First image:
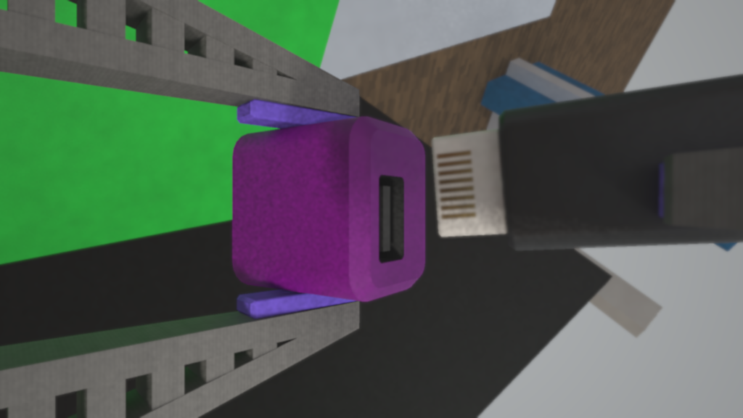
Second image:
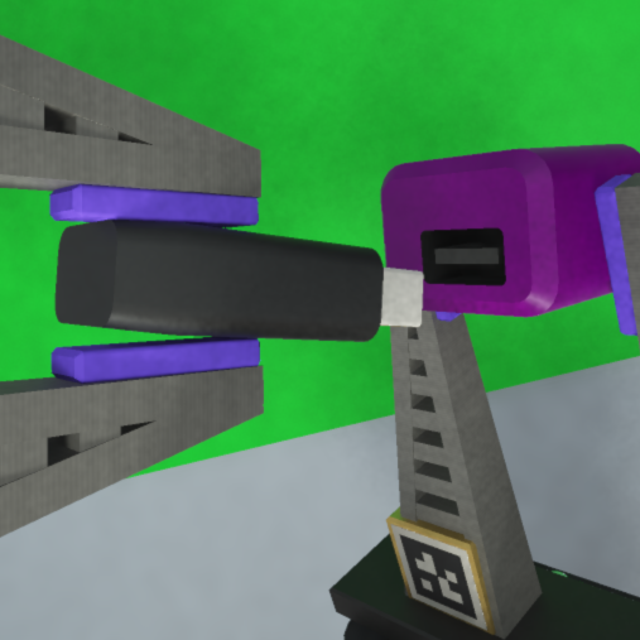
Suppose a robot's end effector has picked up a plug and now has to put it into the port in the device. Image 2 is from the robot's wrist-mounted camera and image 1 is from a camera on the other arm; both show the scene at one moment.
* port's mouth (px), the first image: (391, 218)
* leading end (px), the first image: (440, 187)
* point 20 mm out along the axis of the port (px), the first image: (559, 221)
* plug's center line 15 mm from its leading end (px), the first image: (592, 173)
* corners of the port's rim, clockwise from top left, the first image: (378, 174), (404, 177), (404, 259), (378, 264)
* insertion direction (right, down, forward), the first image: [-0.83, 0.00, 0.56]
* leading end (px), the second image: (387, 298)
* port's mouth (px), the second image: (461, 257)
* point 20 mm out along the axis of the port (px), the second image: (330, 282)
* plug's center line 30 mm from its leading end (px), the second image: (129, 277)
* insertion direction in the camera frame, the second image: [0.77, -0.13, 0.63]
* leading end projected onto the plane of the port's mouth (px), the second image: (437, 287)
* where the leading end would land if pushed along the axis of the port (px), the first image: (376, 189)

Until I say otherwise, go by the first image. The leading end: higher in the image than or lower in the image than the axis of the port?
higher

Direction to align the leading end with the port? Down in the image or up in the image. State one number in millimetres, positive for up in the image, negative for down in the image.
-3.6

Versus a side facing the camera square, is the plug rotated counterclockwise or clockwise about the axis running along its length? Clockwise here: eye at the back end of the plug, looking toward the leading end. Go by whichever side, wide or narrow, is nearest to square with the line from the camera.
clockwise

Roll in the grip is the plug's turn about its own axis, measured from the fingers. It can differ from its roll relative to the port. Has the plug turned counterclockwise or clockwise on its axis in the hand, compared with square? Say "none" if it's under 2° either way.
none

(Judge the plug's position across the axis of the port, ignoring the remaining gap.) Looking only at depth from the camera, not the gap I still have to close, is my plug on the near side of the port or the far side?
It's on the near side.

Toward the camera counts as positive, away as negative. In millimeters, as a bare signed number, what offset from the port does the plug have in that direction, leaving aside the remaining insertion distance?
3.4

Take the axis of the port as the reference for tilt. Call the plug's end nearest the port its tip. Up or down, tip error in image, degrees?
Down 4°

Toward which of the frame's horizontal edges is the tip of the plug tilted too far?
Toward the bottom edge

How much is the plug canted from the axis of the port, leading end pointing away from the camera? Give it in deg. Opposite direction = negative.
-12
